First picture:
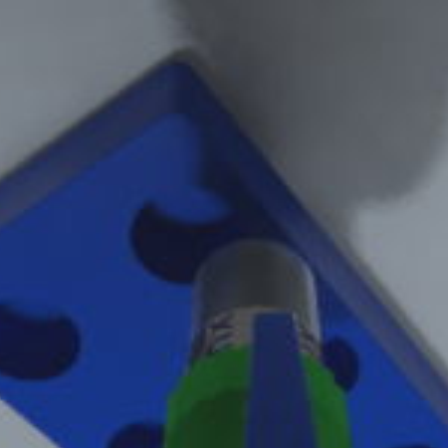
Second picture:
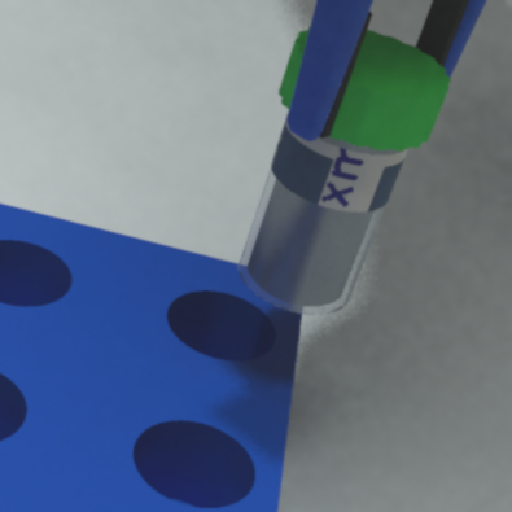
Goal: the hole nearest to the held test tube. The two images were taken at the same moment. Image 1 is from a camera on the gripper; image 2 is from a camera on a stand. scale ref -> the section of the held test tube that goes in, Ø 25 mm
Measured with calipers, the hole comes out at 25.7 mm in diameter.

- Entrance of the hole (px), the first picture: (187, 238)
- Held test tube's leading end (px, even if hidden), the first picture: (253, 289)
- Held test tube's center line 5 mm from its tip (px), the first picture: (254, 302)
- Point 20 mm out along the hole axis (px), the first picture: (186, 291)
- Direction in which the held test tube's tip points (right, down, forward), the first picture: [0.00, -0.56, 0.83]
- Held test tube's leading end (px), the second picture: (292, 284)
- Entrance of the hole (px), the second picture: (221, 324)
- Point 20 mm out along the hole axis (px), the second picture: (242, 254)
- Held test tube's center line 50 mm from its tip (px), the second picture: (368, 73)
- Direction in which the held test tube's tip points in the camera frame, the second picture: [-0.20, 0.78, 0.59]
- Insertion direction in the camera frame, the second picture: [-0.16, 0.75, 0.65]
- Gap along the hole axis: 20.8 mm
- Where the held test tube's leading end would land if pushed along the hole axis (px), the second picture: (268, 357)
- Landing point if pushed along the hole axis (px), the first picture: (250, 234)

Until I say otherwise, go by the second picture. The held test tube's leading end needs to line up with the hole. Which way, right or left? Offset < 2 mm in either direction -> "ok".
Left

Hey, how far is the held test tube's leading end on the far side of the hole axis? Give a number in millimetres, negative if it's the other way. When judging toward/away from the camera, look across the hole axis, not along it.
-6.6

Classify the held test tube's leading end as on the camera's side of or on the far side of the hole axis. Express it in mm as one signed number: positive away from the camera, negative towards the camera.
-6.6

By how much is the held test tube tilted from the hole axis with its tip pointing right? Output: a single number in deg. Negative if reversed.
-1

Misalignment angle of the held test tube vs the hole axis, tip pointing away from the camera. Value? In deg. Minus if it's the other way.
-4

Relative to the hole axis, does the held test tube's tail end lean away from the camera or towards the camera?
Away

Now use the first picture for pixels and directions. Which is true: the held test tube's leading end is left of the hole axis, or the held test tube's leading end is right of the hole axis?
Right

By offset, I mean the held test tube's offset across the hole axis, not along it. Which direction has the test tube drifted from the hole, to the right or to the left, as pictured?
It has drifted to the right.
